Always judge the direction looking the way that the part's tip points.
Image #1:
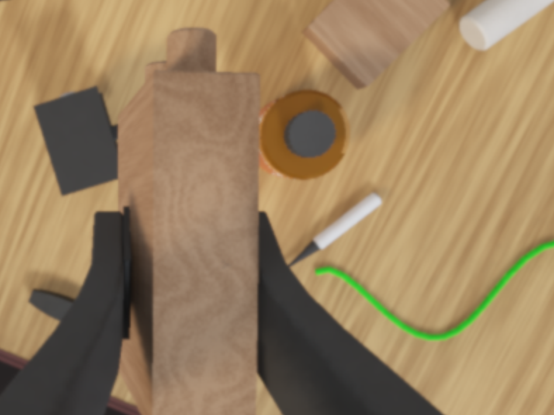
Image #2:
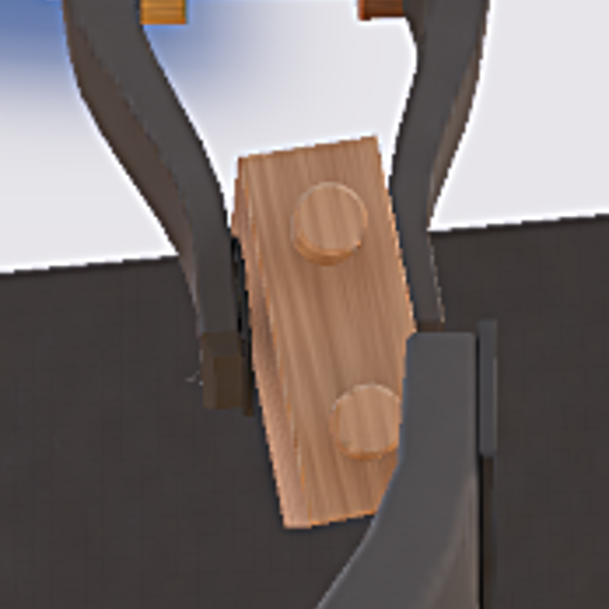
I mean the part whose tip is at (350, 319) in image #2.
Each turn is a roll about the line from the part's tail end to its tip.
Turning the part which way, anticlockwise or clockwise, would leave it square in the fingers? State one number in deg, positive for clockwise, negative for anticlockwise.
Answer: -7

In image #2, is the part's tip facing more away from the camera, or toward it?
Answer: toward

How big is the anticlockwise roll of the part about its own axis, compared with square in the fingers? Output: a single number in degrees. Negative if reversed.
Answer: -7
